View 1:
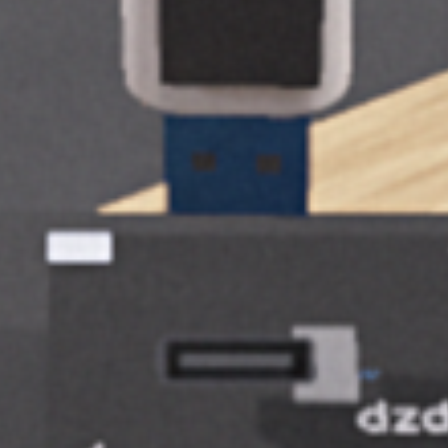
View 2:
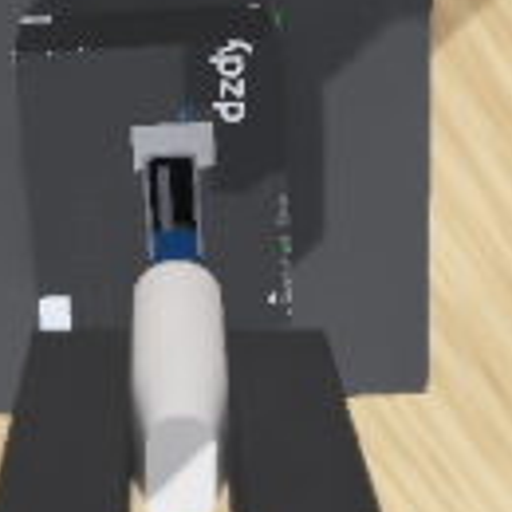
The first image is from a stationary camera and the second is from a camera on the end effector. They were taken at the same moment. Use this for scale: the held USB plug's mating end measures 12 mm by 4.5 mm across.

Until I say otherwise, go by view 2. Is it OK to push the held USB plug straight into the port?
Not yet. Twist the held USB plug 4 degrees anticlockwise, as seen from its rear end. Then slide it straight in.
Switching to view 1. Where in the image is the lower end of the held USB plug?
(238, 200)
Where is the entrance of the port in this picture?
(237, 360)
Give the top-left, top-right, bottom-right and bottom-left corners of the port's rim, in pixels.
(164, 340), (308, 340), (310, 381), (164, 381)
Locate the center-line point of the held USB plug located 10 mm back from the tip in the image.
(237, 102)
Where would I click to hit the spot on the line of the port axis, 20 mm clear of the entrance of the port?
(242, 178)
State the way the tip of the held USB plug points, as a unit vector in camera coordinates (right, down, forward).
[0.01, 0.61, 0.79]
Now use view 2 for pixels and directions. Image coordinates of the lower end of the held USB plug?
(174, 279)
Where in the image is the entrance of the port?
(172, 207)
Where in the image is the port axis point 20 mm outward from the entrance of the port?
(175, 286)
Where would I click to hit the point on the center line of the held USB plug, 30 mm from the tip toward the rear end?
(179, 440)
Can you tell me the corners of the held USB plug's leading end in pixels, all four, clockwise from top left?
(153, 229), (196, 229), (195, 327), (153, 327)
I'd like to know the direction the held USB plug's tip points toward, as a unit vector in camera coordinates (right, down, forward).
[0.00, -0.44, 0.90]
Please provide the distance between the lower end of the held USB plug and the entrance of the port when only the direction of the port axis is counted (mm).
17.7 mm
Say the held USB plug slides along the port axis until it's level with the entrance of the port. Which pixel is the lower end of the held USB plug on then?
(172, 209)
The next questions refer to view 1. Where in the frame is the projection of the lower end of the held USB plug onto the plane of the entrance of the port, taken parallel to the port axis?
(233, 360)
